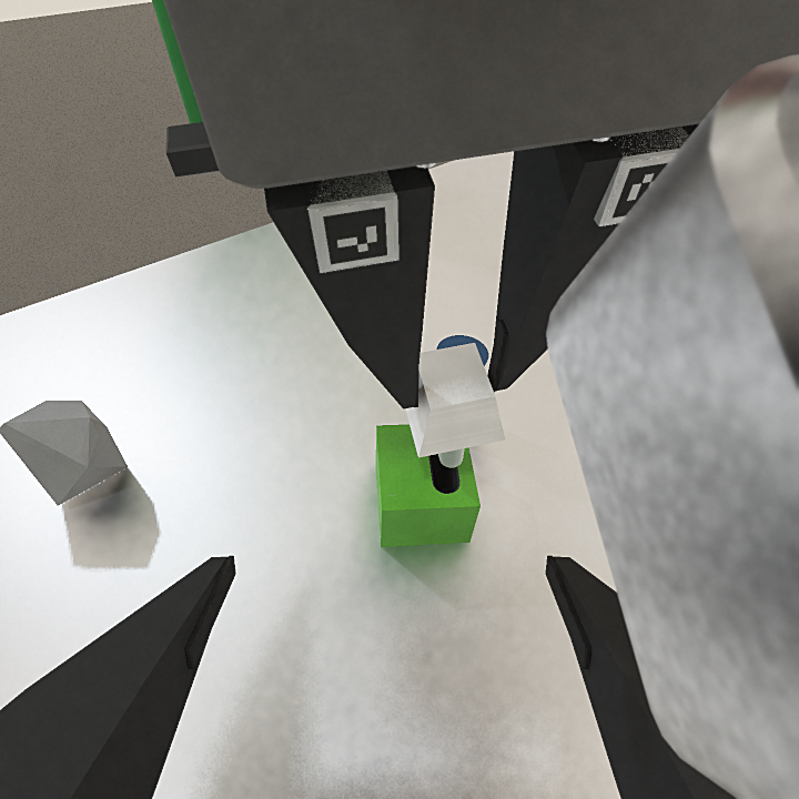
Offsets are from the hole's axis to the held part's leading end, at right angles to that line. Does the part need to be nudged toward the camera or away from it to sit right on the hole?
Toward it
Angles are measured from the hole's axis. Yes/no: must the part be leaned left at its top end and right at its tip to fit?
no
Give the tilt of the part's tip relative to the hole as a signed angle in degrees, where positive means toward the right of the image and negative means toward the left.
+2°
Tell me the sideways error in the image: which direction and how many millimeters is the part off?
Left, 1 mm
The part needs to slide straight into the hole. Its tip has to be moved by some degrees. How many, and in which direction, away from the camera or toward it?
9 degrees, toward the camera.
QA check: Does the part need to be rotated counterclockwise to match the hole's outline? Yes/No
No
